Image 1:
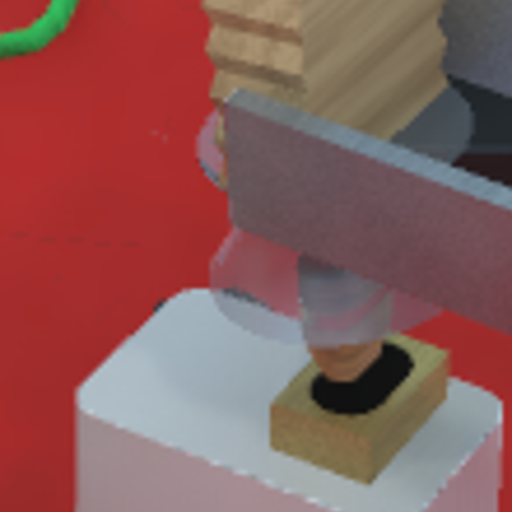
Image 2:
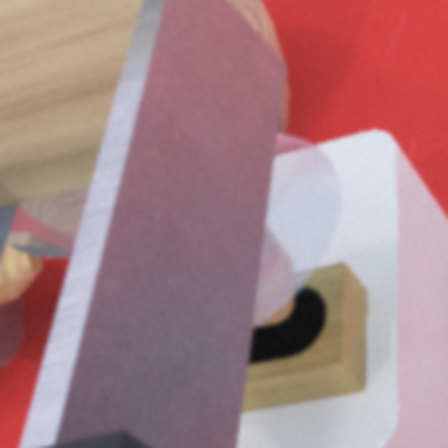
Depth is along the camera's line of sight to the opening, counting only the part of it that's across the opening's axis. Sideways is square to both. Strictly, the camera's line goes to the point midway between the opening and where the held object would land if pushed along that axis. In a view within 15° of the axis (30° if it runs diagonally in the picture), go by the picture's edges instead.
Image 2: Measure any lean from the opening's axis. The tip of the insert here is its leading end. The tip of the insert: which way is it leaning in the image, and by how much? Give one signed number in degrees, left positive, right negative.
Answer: 4°

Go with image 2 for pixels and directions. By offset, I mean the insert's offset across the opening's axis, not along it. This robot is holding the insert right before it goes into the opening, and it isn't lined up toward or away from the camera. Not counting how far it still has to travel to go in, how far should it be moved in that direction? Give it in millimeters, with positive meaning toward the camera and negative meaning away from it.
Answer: +1.5 mm

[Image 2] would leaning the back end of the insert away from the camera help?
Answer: no

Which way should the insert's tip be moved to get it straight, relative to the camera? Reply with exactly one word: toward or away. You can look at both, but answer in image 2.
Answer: away

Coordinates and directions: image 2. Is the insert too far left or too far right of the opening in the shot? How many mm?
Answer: Right, 1.2 mm
